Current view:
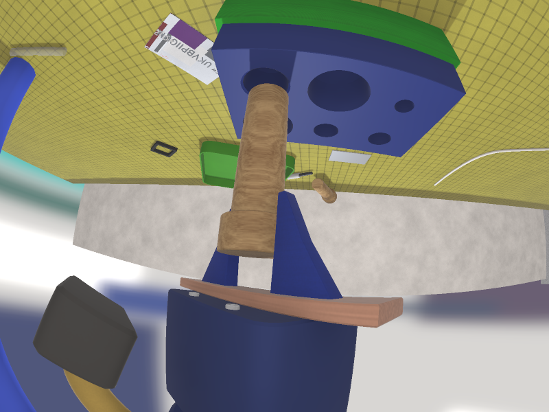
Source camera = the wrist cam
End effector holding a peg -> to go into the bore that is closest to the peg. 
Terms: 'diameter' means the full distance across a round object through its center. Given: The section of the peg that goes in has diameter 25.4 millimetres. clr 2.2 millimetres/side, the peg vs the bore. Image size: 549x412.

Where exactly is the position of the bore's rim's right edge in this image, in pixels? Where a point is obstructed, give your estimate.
(288, 88)
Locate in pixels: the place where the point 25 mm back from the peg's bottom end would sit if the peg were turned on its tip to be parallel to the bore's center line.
(263, 128)
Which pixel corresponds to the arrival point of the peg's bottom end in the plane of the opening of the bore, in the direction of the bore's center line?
(270, 87)
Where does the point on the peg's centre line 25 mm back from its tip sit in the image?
(265, 126)
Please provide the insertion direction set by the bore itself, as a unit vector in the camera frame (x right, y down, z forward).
[0.10, -0.97, 0.23]
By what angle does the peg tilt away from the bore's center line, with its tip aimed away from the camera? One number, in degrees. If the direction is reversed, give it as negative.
4
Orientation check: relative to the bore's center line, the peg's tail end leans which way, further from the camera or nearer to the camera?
Nearer
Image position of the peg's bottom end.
(268, 96)
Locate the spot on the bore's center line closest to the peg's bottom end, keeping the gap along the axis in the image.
(263, 94)
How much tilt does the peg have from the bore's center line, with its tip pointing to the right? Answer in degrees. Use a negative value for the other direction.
-1
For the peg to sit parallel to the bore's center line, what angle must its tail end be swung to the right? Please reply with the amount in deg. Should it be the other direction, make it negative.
-1
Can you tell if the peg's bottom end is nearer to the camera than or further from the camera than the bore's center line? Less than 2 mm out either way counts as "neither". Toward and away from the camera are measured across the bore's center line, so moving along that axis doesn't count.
neither
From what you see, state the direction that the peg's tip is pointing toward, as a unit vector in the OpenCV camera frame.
[0.06, -0.95, 0.30]
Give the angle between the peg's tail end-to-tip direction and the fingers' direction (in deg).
0
